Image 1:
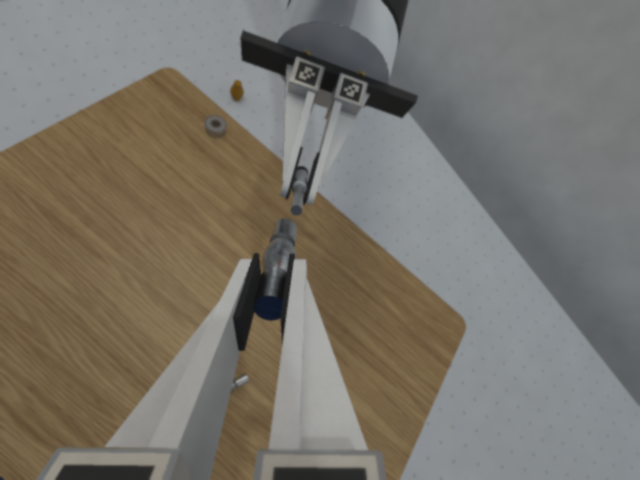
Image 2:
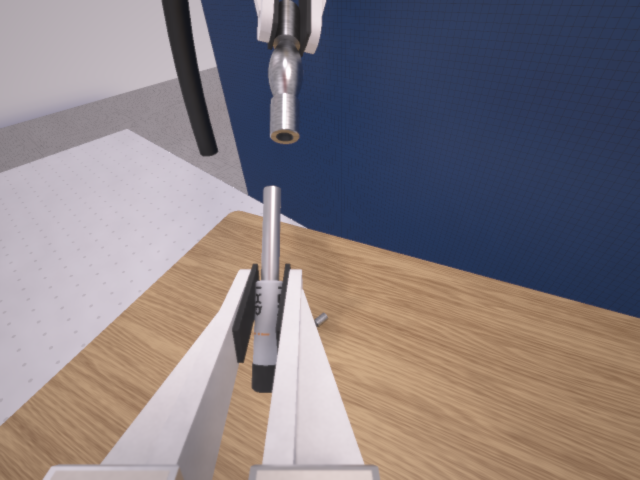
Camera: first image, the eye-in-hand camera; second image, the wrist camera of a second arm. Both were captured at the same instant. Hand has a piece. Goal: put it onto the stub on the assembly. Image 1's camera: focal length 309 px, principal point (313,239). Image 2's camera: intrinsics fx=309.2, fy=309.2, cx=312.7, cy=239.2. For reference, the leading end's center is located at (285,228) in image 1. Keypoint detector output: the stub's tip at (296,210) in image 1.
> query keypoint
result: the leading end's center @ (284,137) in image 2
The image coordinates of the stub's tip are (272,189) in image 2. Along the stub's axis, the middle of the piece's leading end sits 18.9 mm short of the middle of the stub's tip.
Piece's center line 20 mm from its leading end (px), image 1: (280,253)
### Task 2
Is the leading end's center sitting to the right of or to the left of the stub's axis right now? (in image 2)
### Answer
Right
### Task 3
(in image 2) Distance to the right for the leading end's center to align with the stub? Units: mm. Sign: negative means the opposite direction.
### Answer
-3.6
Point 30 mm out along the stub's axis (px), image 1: (292,241)
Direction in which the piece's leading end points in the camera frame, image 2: [0.00, 0.98, -0.19]
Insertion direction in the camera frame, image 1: [0.01, -0.49, 0.87]
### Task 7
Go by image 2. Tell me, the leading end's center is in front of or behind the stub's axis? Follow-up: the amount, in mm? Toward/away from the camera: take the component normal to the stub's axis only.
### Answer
0.7 mm behind
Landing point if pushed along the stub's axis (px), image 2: (283,190)
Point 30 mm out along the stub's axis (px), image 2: (274,105)
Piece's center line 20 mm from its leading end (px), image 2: (285,84)
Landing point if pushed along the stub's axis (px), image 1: (288,210)
